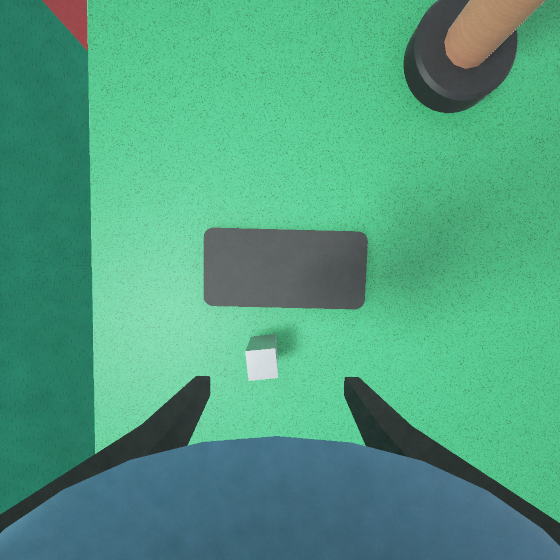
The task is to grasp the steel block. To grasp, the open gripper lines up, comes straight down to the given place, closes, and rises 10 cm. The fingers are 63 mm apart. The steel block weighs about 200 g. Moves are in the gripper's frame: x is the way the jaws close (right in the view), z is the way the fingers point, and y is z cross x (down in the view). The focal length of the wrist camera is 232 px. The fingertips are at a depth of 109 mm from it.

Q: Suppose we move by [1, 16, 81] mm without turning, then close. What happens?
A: The fingers miss it, and close on air.

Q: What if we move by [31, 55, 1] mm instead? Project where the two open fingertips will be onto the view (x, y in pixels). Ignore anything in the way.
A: [274, 490] and [401, 490]

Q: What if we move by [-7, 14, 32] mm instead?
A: [214, 380] and [317, 381]
